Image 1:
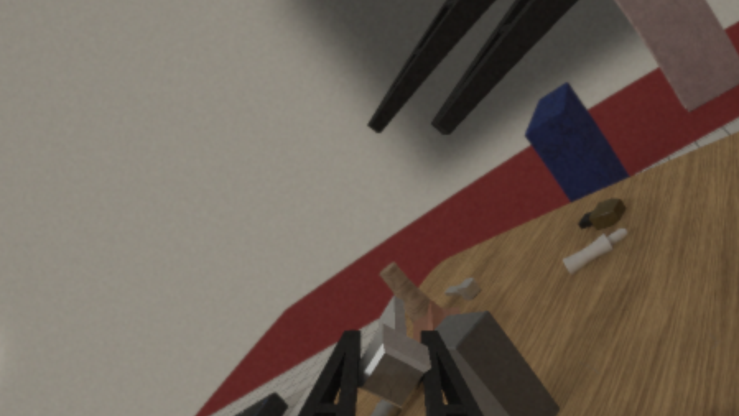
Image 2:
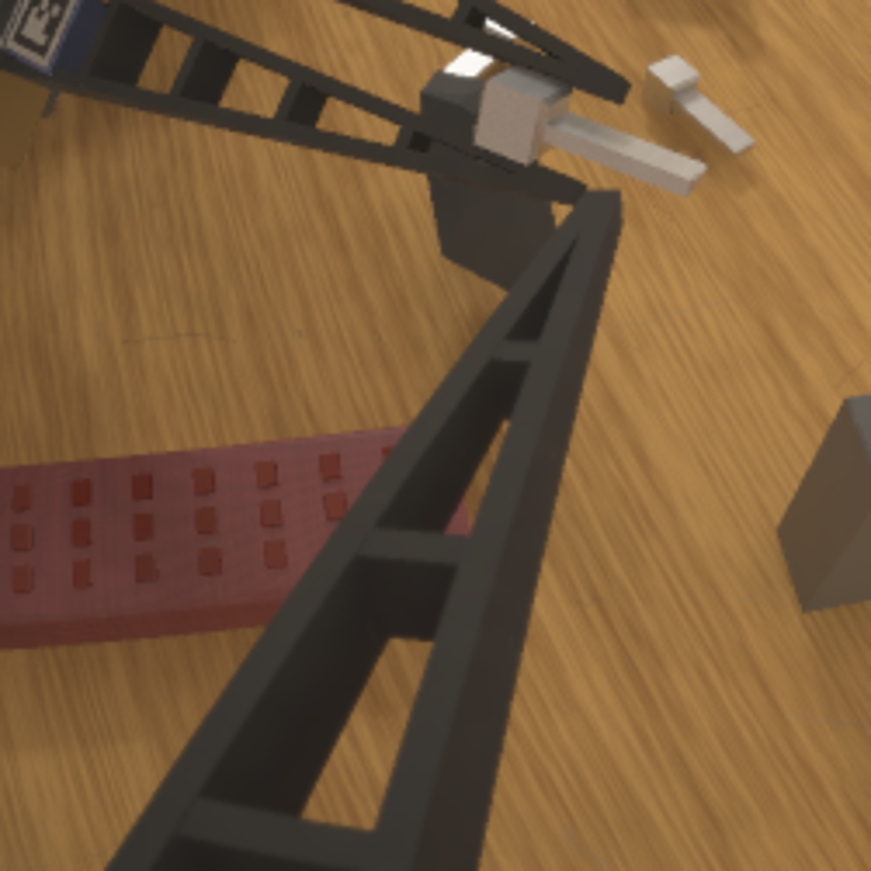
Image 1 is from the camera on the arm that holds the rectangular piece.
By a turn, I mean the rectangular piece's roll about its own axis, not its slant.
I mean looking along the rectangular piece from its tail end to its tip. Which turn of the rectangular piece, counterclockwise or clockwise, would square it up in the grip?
counterclockwise
